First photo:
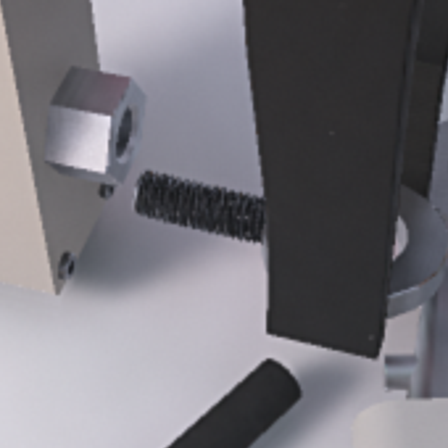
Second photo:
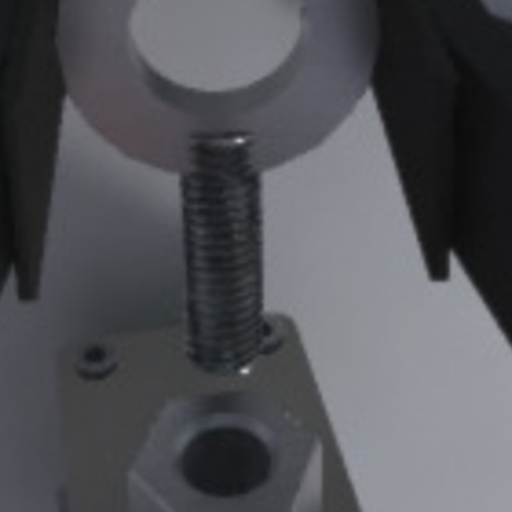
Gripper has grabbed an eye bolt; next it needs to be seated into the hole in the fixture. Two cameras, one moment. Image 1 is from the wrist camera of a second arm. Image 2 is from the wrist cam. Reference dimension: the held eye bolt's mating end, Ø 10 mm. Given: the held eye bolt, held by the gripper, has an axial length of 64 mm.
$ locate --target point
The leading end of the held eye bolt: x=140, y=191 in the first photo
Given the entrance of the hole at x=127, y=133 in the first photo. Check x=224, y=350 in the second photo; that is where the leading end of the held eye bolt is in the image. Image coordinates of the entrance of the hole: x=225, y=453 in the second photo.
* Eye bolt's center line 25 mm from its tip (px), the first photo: x=257, y=219
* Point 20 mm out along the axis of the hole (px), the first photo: x=223, y=152
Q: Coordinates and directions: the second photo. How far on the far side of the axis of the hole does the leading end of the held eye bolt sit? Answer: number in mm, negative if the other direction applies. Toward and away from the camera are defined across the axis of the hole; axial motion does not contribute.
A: 14.1
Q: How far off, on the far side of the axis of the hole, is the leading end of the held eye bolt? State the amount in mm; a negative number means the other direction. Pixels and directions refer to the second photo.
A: 14.1
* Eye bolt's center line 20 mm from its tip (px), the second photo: x=221, y=215
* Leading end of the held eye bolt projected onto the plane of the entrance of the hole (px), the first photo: x=129, y=189
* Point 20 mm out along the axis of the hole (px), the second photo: x=220, y=314
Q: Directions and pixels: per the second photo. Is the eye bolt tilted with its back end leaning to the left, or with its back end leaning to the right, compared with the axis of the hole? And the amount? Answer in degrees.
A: Right, 0.5°
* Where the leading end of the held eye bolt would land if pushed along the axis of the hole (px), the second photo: x=224, y=366
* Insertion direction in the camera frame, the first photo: [-0.96, -0.19, 0.22]
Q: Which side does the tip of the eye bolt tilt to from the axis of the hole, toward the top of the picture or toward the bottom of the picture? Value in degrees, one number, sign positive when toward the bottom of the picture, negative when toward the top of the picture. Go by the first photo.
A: -1.3
